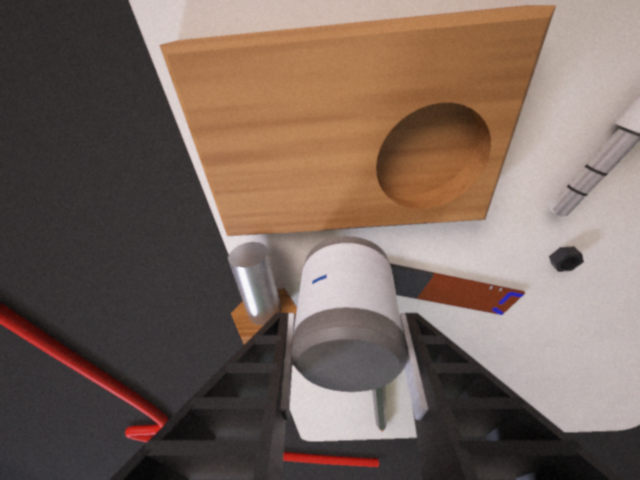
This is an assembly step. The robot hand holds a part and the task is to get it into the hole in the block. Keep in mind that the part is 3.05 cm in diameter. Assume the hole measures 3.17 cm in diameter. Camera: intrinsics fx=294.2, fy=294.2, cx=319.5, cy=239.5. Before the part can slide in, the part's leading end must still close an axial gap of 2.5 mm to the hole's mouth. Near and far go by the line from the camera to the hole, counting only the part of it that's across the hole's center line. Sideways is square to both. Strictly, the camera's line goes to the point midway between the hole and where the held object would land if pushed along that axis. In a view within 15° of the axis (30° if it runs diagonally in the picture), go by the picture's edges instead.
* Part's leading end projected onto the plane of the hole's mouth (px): (346, 261)
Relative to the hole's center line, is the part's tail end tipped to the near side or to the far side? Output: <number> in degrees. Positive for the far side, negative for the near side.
-1
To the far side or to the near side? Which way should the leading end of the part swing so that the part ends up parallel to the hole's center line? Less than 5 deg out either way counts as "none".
none
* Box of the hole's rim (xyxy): [376, 102, 490, 208]
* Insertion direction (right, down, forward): [0.00, -0.63, 0.78]
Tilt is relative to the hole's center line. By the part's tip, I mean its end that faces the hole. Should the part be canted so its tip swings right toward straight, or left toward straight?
Left
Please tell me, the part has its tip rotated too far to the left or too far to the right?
Too far to the right.
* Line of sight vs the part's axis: 44 deg
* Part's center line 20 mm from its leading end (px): (347, 311)
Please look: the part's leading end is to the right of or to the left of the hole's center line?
Left
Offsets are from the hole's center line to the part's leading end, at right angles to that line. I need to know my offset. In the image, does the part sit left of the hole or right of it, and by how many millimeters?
Left of it, 35 mm
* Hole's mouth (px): (432, 162)
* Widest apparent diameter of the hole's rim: 123 px
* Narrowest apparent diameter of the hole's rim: 96 px
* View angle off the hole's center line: 31 deg
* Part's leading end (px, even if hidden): (346, 266)
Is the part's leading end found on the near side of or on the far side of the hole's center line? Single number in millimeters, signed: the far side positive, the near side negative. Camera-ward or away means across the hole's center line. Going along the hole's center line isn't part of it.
28
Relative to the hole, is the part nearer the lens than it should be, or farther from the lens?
Farther
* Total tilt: 3 deg
